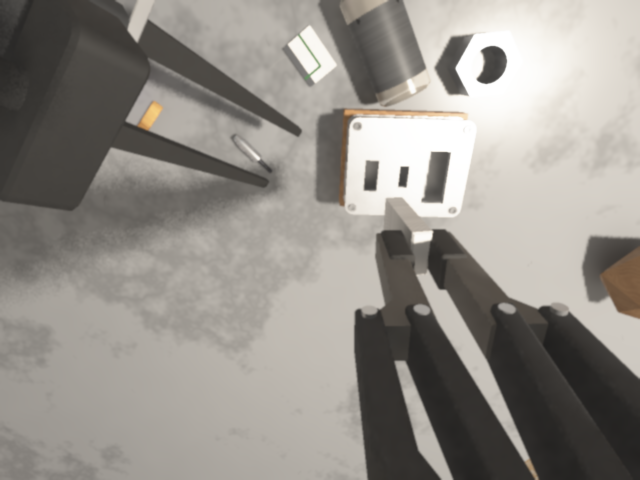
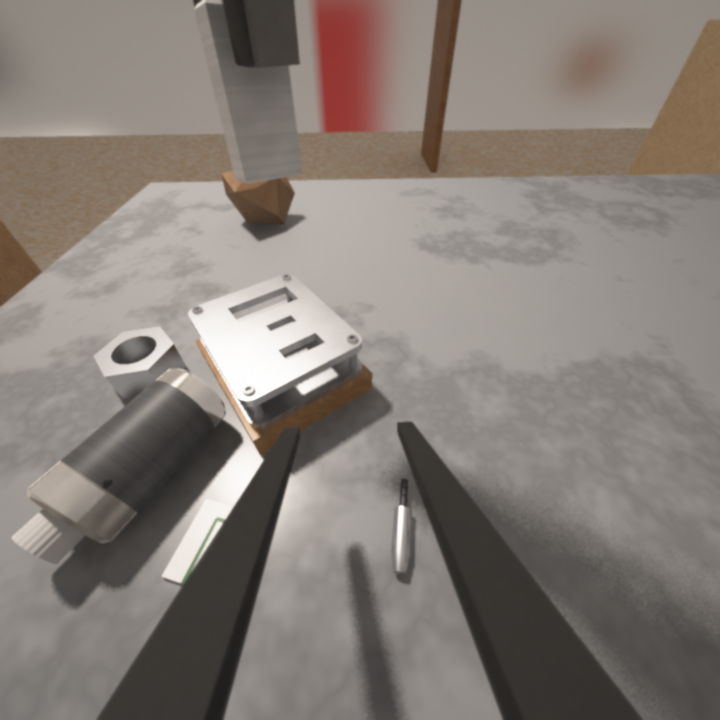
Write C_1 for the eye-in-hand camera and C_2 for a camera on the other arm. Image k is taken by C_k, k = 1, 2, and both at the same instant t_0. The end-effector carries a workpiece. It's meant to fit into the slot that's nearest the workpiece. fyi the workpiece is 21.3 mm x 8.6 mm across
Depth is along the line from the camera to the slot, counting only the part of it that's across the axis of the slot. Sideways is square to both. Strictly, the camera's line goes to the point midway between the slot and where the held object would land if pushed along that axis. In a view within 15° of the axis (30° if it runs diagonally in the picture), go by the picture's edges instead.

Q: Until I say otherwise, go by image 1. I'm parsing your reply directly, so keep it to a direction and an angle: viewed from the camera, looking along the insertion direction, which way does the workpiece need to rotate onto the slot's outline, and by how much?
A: clockwise 3°
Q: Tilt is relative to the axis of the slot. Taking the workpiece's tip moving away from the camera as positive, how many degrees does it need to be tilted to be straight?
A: 7°
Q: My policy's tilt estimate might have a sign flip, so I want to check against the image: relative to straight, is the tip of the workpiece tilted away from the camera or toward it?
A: The tip is tilted toward the camera.
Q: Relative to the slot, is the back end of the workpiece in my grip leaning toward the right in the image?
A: Yes
